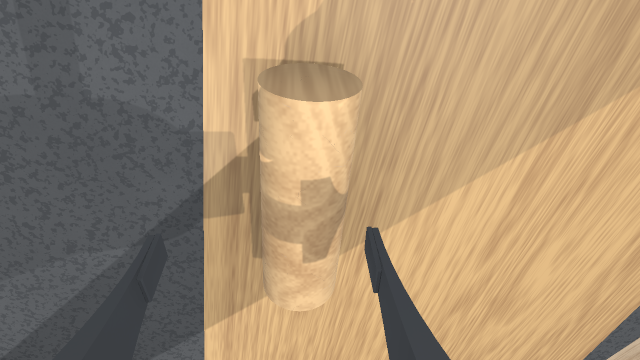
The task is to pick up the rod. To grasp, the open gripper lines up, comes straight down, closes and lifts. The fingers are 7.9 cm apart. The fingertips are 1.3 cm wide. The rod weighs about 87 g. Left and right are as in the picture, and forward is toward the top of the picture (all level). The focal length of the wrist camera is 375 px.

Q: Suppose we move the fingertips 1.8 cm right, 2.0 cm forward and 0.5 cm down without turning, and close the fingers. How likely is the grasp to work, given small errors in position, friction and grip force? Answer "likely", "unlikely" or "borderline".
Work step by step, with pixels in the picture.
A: Open fingertips: [204, 195] and [412, 190]
Their height above the table: 4.6 cm
Way in: clear.
Between the pads: nothing. They close 0.6 cm short of it.
Answer: unlikely
